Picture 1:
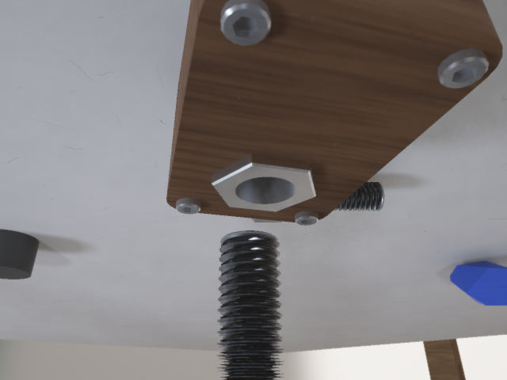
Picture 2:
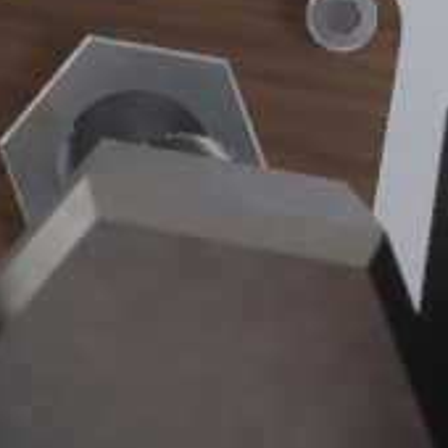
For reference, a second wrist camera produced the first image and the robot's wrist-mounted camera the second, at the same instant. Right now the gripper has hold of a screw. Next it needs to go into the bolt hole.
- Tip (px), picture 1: (249, 240)
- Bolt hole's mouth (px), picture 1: (265, 191)
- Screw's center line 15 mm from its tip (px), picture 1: (250, 319)
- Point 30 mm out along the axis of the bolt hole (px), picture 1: (269, 339)
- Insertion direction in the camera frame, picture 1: [0.00, -0.89, 0.46]
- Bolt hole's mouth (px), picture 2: (136, 169)
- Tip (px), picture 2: (181, 211)
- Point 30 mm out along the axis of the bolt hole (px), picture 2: (121, 243)
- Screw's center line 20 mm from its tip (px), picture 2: (183, 273)
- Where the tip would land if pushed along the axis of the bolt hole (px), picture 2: (181, 186)
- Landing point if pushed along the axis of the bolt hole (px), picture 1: (249, 187)
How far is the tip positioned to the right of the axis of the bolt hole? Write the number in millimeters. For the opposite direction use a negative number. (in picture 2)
3.7
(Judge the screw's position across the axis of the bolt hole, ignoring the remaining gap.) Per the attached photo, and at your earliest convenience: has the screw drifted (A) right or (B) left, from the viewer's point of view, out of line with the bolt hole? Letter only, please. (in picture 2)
A
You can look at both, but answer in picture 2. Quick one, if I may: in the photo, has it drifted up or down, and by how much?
Down, 1.4 mm
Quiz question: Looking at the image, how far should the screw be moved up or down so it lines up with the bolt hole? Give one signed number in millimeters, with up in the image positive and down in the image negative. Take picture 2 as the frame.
+1.4 mm
